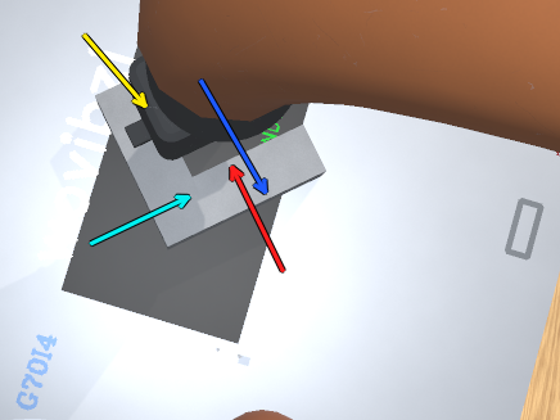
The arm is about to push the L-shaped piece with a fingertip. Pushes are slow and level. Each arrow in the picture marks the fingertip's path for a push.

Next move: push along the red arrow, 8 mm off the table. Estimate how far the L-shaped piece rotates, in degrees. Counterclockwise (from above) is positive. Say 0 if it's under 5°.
10
